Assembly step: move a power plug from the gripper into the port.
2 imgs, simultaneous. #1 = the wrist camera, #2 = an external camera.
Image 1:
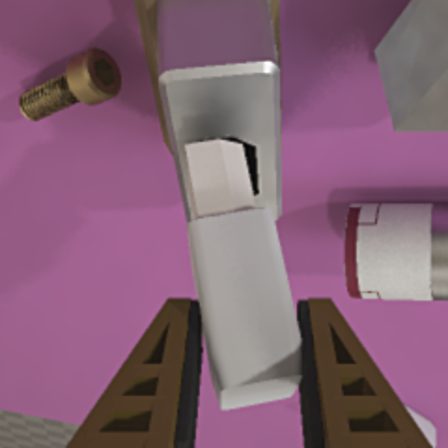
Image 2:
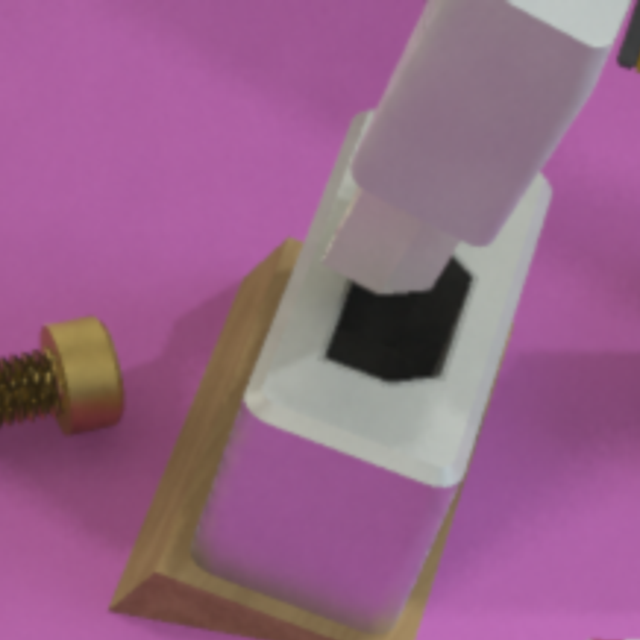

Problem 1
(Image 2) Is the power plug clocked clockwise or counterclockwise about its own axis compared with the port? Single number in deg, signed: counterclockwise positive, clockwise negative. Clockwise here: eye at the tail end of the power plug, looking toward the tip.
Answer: -3
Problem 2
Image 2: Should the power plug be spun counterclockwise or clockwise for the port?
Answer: Counterclockwise
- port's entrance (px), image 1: (231, 173)
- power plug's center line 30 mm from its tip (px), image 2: (512, 32)
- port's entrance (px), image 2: (403, 306)
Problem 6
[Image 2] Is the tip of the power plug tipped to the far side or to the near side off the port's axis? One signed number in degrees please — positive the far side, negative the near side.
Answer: 13
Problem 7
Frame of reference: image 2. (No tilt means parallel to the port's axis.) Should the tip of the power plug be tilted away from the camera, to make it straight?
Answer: No
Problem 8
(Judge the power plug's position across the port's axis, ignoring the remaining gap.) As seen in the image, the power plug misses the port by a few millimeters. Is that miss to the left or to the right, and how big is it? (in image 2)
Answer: To the left, 3.4 mm
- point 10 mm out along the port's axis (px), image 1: (234, 210)
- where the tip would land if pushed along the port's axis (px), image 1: (212, 148)
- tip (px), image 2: (407, 207)
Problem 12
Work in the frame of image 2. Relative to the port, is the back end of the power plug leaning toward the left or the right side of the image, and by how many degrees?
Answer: Toward the right side, 6 degrees
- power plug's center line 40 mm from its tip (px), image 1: (252, 357)
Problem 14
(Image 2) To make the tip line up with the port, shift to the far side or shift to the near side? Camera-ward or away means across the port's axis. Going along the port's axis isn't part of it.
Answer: near side
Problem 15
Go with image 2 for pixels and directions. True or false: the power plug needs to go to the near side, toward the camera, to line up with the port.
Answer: True
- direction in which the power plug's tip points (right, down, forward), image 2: [-0.28, 0.38, 0.88]
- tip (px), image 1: (214, 166)
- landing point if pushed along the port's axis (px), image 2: (393, 242)
